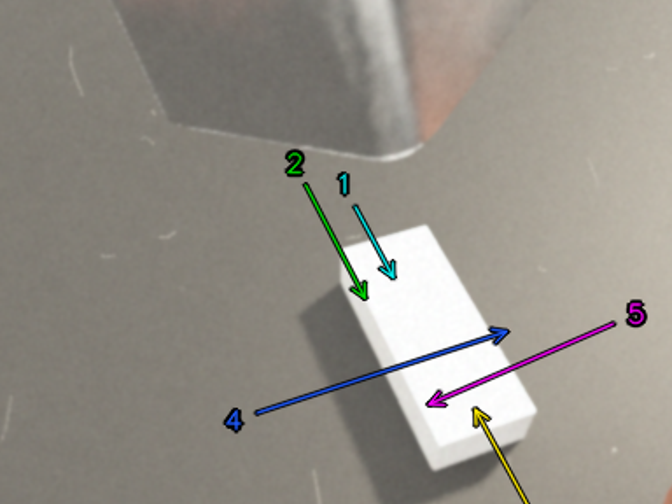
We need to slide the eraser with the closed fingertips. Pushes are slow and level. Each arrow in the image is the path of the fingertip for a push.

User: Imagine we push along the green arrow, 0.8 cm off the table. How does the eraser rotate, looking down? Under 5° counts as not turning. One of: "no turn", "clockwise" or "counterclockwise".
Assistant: counterclockwise
